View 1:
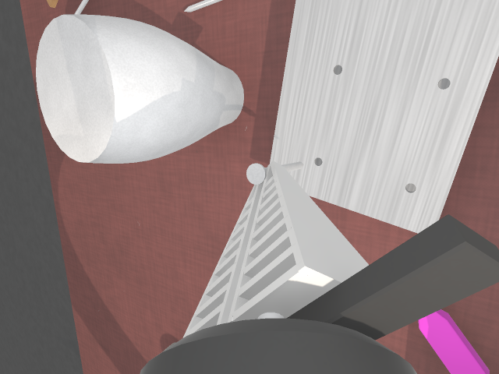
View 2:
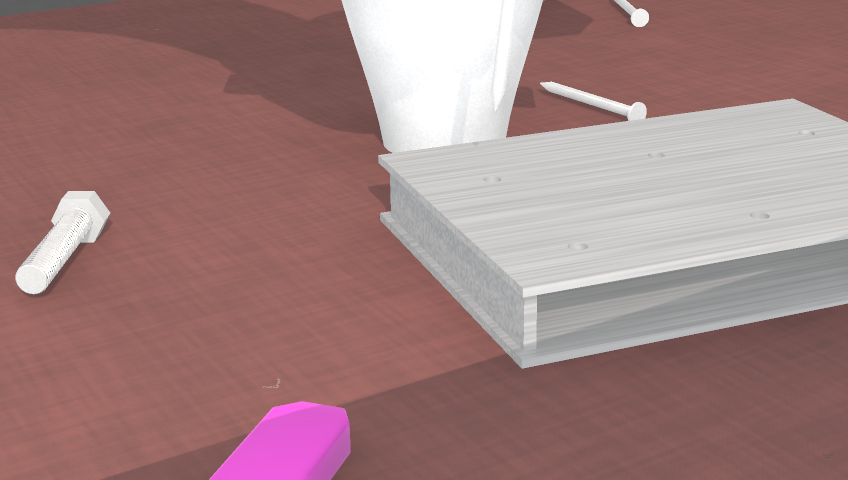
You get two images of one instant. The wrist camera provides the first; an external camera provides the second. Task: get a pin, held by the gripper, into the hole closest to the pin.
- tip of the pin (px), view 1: (303, 164)
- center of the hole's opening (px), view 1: (318, 161)
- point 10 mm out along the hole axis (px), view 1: (310, 164)
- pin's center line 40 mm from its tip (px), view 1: (266, 171)
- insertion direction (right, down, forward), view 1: [0.54, -0.20, 0.81]
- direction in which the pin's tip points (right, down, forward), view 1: [0.48, -0.12, 0.87]
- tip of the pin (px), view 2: (495, 110)
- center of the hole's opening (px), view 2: (492, 179)
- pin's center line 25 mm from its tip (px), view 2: (507, 12)
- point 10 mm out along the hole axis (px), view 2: (492, 142)
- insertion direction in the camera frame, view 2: [0.02, 0.92, 0.38]
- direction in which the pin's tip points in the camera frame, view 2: [-0.10, 0.91, 0.39]
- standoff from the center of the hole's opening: 18 mm
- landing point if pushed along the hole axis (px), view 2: (495, 177)
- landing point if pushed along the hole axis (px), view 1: (317, 159)
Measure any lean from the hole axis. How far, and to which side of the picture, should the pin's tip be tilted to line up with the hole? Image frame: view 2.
7° to the right
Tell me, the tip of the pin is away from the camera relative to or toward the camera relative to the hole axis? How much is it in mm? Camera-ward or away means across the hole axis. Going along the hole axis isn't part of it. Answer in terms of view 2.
away, 1 mm
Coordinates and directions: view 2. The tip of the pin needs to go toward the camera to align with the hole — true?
yes
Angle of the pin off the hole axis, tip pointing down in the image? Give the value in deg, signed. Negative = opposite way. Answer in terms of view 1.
3
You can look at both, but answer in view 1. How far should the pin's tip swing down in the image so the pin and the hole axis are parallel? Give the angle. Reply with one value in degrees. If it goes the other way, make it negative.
-3
